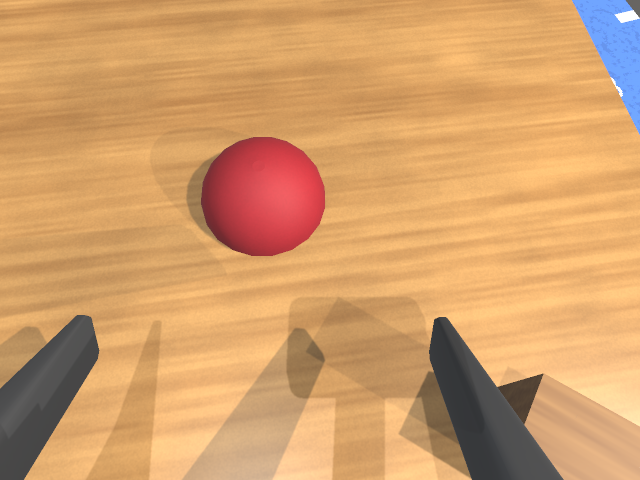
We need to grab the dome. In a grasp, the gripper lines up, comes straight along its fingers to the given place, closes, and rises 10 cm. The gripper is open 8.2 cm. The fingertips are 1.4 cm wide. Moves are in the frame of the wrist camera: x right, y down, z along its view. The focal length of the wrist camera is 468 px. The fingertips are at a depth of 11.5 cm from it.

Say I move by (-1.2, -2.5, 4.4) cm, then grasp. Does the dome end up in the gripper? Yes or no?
No
